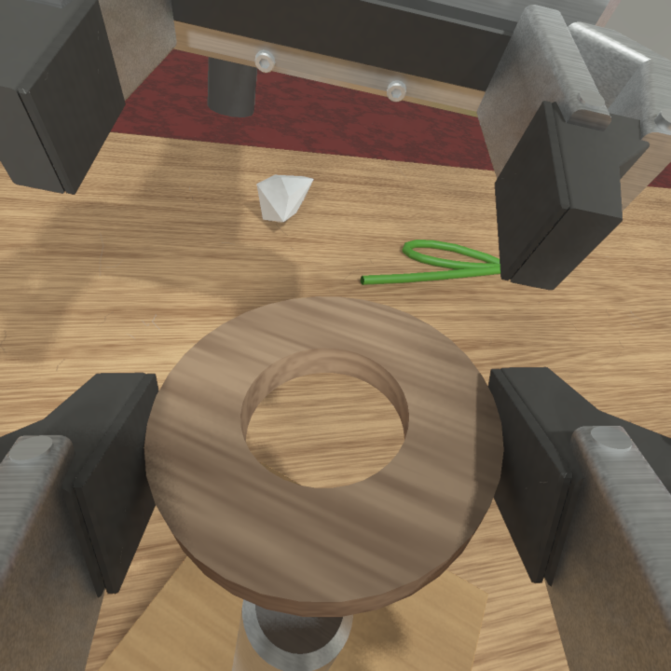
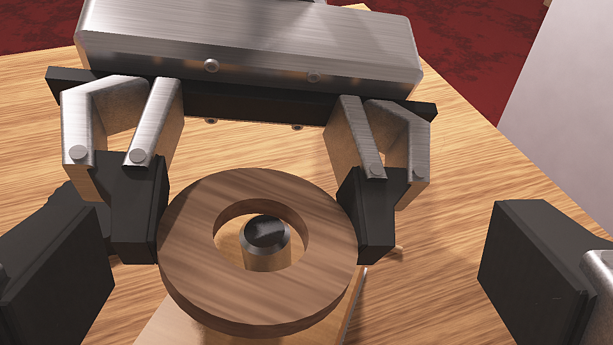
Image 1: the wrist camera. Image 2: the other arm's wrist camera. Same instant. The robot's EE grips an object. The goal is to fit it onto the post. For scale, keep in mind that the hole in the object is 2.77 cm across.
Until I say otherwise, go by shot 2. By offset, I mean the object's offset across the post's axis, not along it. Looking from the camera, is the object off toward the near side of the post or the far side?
Near side

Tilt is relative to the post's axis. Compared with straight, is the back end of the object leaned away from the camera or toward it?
Away from the camera

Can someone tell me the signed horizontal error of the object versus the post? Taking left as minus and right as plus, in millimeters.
-2.4 mm

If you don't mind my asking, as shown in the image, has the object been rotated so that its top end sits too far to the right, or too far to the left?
Its top end sits 11° too far to the right.

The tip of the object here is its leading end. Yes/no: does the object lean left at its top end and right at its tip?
no

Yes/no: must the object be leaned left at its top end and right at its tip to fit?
yes
